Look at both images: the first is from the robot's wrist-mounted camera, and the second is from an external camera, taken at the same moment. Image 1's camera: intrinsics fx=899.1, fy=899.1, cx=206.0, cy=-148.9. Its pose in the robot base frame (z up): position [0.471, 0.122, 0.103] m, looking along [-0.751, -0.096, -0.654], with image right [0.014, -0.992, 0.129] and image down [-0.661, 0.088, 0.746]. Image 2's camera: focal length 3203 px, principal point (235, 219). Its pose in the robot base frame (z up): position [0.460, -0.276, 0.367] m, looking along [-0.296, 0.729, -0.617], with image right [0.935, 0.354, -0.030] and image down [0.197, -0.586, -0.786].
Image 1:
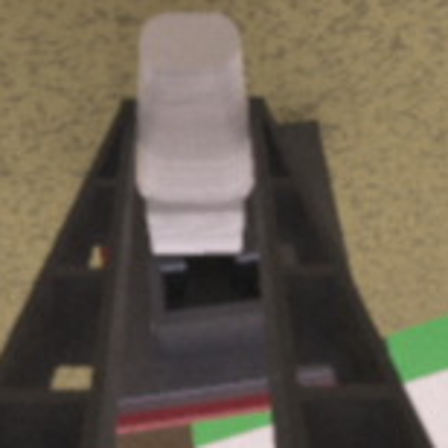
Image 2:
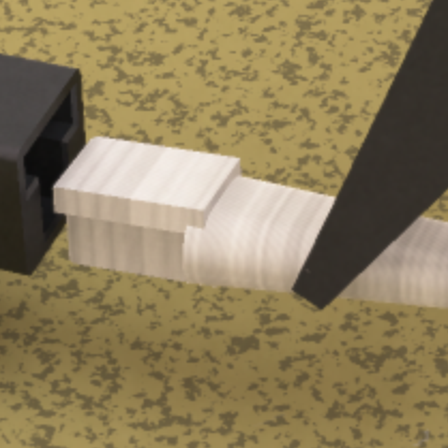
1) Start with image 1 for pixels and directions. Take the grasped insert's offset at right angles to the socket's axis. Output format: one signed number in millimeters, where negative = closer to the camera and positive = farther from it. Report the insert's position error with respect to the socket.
8
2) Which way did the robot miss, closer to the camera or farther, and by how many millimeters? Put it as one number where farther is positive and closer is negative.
+8 mm
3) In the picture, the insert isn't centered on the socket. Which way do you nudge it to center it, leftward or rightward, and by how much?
Rightward, 3 mm
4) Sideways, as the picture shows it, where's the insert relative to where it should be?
Too far left
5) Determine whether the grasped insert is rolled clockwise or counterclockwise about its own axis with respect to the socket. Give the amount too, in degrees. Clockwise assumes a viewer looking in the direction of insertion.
Clockwise, 7°
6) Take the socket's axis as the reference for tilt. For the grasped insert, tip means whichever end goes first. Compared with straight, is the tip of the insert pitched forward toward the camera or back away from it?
The tip is pitched back away from the camera.
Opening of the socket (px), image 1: (209, 250)
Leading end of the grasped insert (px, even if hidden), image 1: (197, 209)
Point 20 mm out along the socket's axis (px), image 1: (211, 216)
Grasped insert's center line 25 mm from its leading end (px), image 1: (195, 168)
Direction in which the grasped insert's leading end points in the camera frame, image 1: [0.01, 0.63, 0.78]
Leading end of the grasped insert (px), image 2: (74, 206)
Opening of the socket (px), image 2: (54, 172)
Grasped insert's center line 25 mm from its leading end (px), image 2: (213, 228)
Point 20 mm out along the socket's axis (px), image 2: (164, 195)
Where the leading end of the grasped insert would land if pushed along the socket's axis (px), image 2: (60, 203)
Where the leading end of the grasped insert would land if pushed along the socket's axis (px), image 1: (197, 213)
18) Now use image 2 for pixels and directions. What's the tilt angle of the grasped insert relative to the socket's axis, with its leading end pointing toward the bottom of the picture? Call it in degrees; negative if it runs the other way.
3
